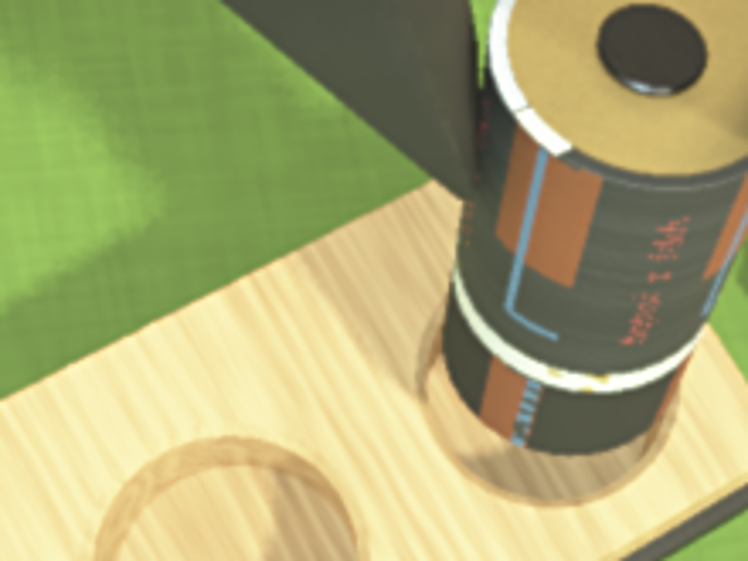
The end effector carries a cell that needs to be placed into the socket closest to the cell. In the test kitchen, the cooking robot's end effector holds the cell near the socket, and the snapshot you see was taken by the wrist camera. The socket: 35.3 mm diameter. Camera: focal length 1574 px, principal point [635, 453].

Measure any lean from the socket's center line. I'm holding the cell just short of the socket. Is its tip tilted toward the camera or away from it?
Toward the camera.

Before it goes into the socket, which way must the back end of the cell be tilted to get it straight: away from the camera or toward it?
The back end must be tilted 12° toward the camera.

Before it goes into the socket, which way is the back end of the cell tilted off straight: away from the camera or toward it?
The back end is tilted 12° away from the camera.
